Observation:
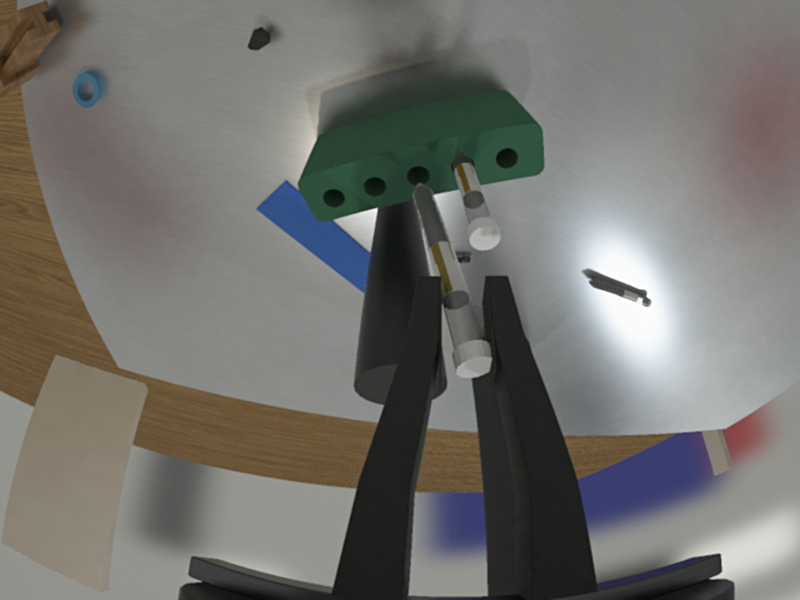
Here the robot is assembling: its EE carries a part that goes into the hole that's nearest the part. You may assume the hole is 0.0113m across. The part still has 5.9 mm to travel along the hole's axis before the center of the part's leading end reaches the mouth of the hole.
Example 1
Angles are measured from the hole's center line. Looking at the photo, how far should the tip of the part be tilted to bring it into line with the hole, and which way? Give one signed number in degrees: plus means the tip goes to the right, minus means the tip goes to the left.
6°
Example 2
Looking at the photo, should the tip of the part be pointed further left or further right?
It should be pointed further right.
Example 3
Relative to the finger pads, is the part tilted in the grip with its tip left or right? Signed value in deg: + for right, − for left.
-11
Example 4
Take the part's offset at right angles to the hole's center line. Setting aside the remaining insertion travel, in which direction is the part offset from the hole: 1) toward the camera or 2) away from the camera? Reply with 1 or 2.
2
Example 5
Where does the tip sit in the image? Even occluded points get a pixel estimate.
(419, 185)
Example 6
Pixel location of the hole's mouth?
(418, 176)
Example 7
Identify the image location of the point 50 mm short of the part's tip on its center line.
(441, 253)
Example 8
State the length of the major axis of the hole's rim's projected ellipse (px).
23 px
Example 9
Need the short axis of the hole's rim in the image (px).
20 px
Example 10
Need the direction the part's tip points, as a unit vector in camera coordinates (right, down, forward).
[-0.13, -0.76, 0.64]
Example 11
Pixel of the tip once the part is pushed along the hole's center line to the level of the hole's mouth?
(418, 178)
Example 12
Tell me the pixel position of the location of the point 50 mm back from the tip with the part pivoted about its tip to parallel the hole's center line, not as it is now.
(427, 255)
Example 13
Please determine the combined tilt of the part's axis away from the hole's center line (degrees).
6°
